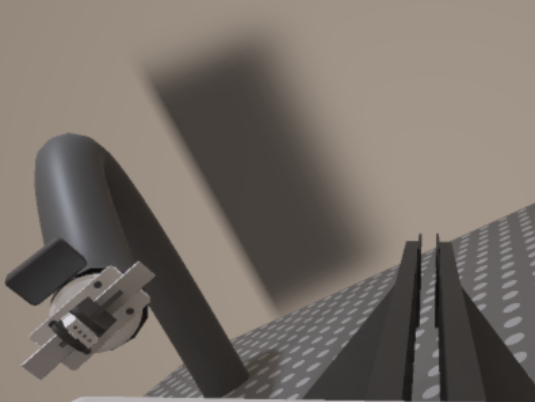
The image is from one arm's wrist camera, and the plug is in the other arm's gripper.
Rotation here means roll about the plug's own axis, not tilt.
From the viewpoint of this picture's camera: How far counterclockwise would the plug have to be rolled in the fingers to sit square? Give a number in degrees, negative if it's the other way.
5

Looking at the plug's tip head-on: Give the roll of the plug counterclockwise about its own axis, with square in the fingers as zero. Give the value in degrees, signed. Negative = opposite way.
-5
